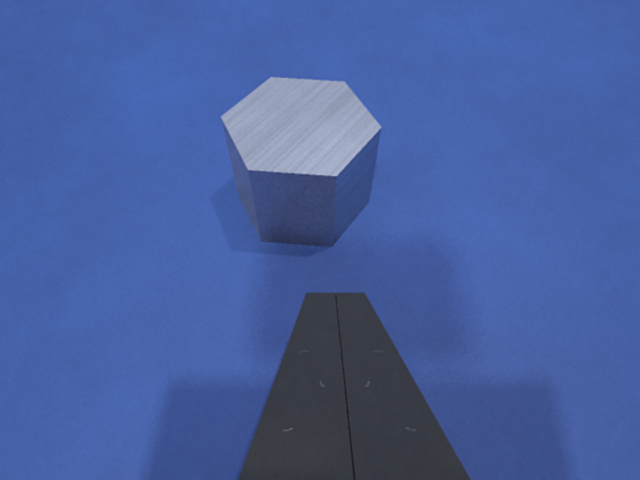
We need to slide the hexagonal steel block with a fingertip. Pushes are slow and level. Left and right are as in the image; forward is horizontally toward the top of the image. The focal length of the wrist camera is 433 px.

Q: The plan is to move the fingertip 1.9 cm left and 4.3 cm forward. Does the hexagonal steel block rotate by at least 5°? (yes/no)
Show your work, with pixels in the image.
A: The push goes from (335, 302) to (268, 173).
In the image, it goes mostly up.
The center of mass is at (301, 163). Projected to the push's height, it's at (301, 156).
The push's line passes left of the center of mass.
Pushing up, left of the center of mass, turns it clockwise.
Answer: yes

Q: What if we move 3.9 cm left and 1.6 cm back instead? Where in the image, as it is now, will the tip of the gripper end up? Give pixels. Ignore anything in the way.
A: (162, 365)

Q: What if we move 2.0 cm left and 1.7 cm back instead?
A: (247, 371)

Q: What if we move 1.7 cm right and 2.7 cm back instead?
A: (418, 418)

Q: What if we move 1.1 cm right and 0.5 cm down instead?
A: (378, 312)

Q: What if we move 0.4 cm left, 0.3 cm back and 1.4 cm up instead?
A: (317, 284)
